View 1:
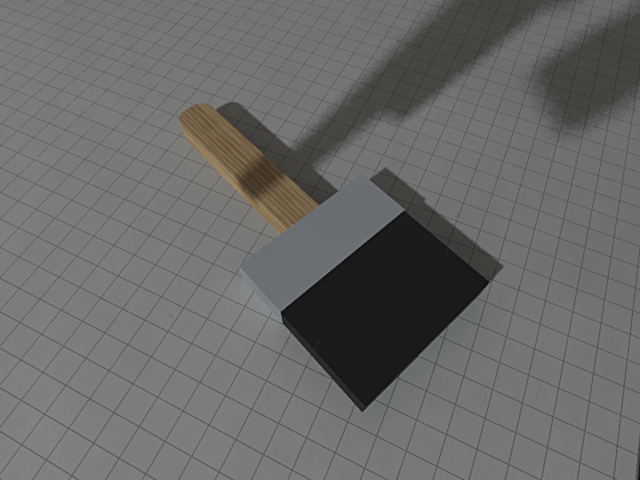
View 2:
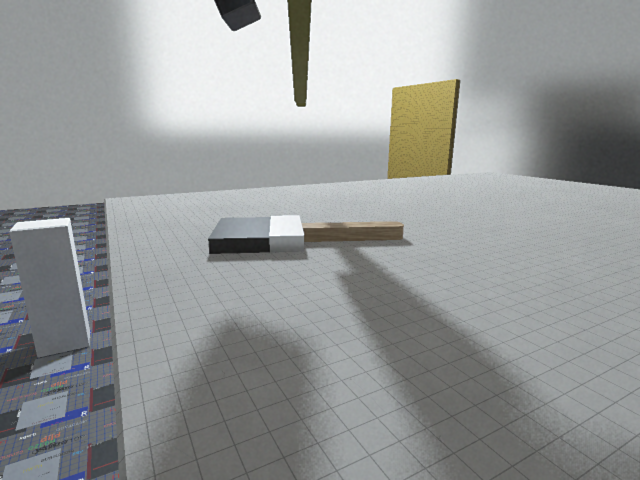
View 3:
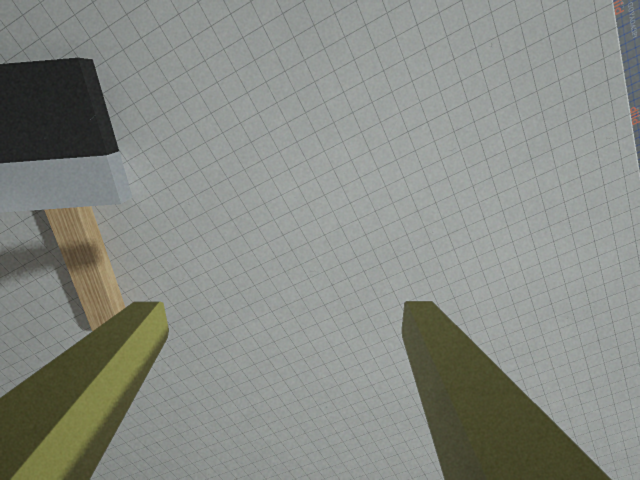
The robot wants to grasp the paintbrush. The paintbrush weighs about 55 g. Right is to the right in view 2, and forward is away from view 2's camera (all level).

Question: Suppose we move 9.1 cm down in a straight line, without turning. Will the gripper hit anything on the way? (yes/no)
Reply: no
